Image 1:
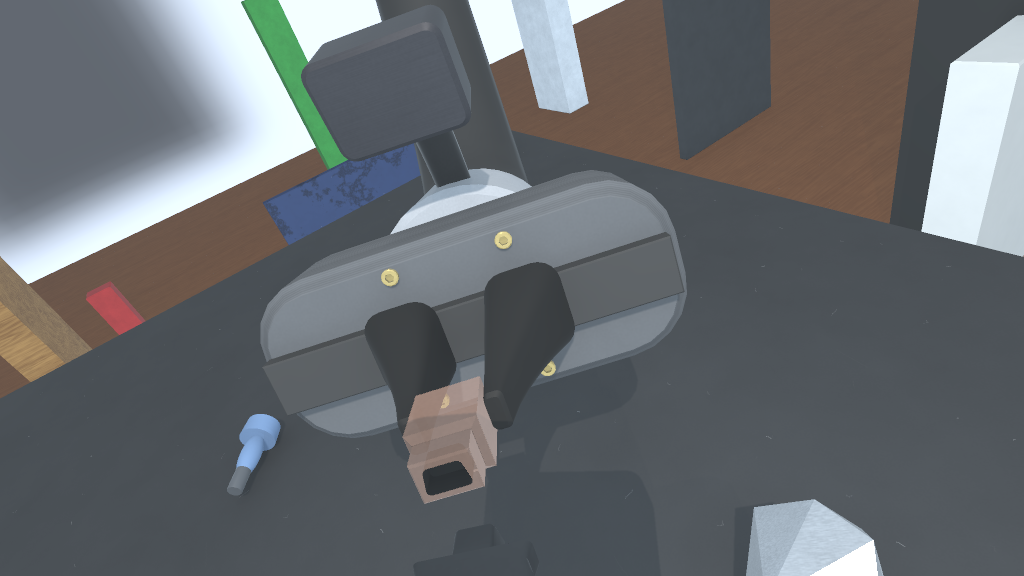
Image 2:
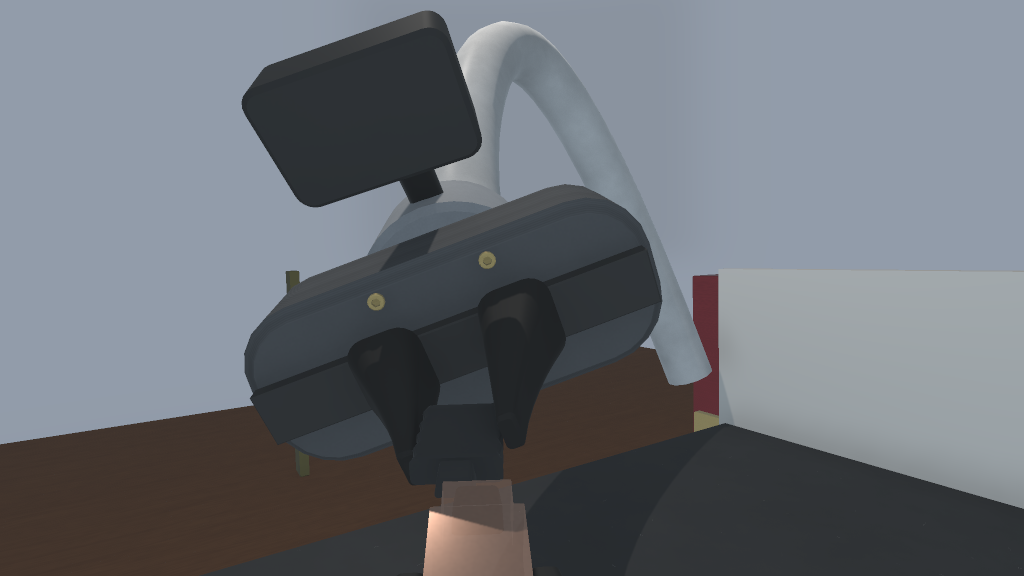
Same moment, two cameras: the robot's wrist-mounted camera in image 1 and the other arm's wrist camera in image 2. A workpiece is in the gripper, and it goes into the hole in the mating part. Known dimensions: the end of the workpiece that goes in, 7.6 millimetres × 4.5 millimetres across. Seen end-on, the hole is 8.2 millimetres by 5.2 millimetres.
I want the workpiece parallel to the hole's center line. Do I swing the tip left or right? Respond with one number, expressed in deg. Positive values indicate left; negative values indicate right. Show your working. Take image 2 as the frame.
Tip at (454, 487)
20 mm back along its center line: (461, 429)
If it were straight, that would be at (457, 423)
The difference has a component of 5.0 px right
At about 4.61 px/mm, that's 5.0 / 4.61 = 1.1 mm
Its rear end leans asin(1.1 / 20) = 3° that way, so its tip points left
So: -3
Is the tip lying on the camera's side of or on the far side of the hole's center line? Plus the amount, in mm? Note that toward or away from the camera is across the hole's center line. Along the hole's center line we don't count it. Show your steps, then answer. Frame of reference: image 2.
Image 2: tip at (454, 487), hole at (477, 498)
Image 1: tip at (478, 537), hole at (445, 477)
Let g be the gap along the axis, d the offset away from image 2's camera, and s the offset to the right in image 2
s ≈ -4.0 mm
In image 2 it looks 2.0 mm out along the axis: 0.67 g - 0.74 d - 0.02 s = 2.0
In image 1 it looks 7.8 mm out along the axis: 0.6 g + 0.69 d + 0.4 s = 7.8
Solving: g = 9.1 mm, d = 5.7 mm
So: 5.7 mm to the far side
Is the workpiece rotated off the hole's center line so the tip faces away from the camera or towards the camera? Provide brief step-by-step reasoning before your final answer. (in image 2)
Tip at (454, 487)
20 mm back along its center line: (461, 429)
If it were straight, that would be at (457, 423)
The difference has a component of 5.5 px away from the camera
At about 3.88 px/mm, that's 5.5 / 3.88 = 1.4 mm
Its rear end leans asin(1.4 / 20) = 4° that way, so its tip points towards the camera
So: Towards
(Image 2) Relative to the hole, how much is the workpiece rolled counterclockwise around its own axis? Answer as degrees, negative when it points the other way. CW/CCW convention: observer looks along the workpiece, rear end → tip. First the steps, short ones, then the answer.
Across its tip, its midline runs from (433, 488) to (474, 486)
Matched to the hole, that would run from (433, 487) to (474, 487)
So it's rolled about 2° clockwise
So: -2
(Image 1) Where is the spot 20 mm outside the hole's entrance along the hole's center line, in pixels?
(430, 573)
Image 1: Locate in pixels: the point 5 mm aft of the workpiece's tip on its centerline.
(475, 564)
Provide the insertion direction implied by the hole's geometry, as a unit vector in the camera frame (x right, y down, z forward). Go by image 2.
[0.07, 0.35, -0.93]
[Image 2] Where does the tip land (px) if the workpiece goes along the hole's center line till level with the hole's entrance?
(452, 525)
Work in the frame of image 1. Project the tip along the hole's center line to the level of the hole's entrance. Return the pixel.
(480, 497)
